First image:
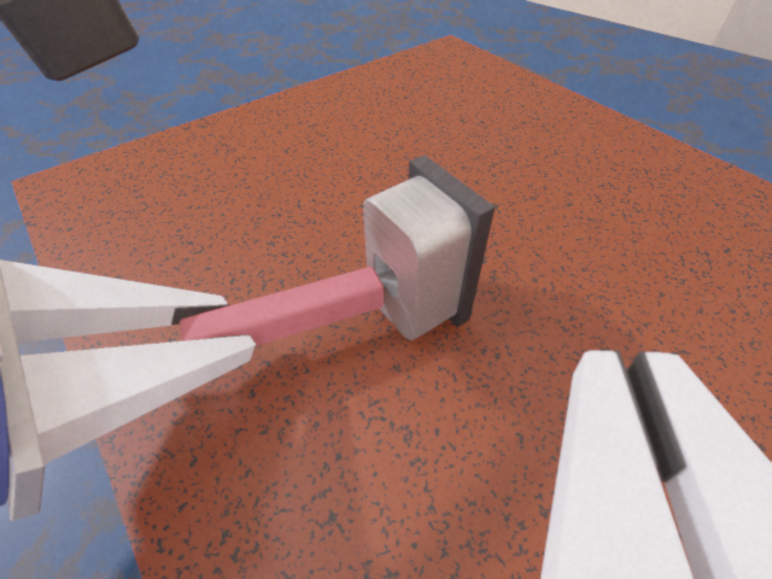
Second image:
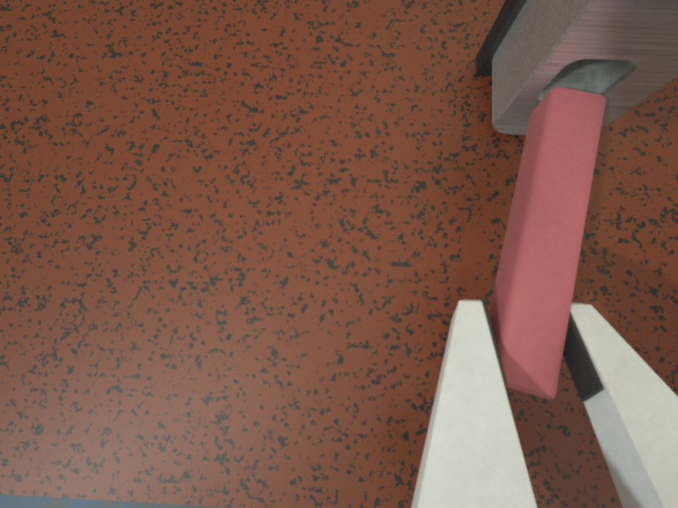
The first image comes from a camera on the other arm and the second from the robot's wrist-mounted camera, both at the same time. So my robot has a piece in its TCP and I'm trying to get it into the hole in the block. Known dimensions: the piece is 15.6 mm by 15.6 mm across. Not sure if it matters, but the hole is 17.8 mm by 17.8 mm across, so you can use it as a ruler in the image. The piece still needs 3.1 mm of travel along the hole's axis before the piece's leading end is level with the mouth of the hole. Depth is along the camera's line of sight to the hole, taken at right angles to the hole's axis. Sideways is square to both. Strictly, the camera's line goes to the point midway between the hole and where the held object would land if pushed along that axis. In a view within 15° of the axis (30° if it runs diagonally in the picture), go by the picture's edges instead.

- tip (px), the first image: (378, 286)
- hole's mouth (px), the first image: (385, 276)
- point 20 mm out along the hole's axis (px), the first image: (348, 296)
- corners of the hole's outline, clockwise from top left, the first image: (373, 251), (396, 275), (396, 300), (374, 277)
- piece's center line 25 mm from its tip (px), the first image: (327, 301)
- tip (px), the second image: (566, 105)
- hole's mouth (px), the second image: (583, 83)
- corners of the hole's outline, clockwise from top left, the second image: (572, 60), (640, 63), (592, 102), (535, 100)
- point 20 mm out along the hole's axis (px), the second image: (586, 147)
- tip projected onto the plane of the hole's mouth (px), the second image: (565, 95)
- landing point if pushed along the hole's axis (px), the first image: (383, 283)
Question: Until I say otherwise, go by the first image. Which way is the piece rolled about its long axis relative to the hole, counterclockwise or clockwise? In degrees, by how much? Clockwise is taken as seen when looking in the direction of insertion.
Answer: 3.0° counterclockwise
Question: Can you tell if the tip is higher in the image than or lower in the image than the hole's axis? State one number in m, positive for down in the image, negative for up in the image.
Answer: 0.0026
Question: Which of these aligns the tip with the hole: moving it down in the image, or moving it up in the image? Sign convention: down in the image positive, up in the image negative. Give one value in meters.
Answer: -0.0026
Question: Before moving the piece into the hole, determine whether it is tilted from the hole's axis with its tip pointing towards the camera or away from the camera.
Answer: towards
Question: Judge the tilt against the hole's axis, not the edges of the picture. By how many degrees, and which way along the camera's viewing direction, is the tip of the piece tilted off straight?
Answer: 5.6° toward the camera
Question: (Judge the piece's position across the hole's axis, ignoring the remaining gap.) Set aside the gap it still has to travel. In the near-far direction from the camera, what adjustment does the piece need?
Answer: Move it nearer the camera.
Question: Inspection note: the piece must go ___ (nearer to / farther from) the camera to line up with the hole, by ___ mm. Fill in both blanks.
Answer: Nearer to, 5.6 mm
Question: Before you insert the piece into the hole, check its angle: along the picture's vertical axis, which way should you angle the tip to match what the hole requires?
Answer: Up
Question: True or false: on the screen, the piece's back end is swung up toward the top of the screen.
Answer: True
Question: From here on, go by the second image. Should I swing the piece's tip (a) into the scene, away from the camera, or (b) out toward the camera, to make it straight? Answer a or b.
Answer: b
